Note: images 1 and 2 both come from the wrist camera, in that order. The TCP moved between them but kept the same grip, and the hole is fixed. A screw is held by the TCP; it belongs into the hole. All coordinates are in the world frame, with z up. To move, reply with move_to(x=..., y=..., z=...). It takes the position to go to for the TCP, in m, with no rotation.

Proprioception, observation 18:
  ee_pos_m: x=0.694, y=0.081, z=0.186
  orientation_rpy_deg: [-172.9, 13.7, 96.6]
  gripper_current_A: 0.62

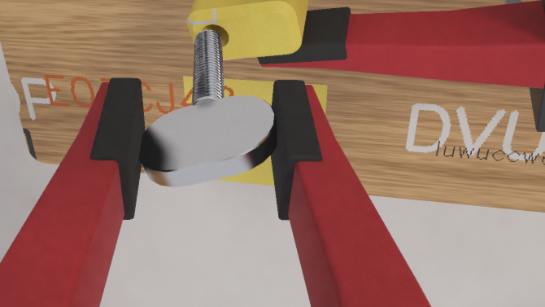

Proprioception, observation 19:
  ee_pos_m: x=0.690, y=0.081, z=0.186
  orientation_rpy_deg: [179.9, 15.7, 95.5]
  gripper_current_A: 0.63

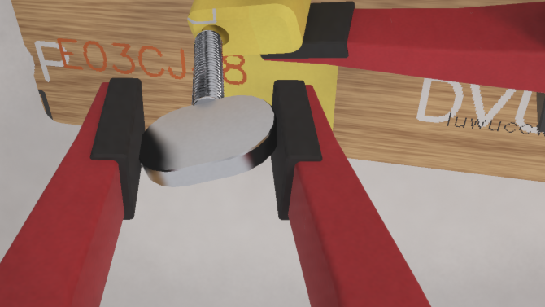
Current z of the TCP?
0.186 m
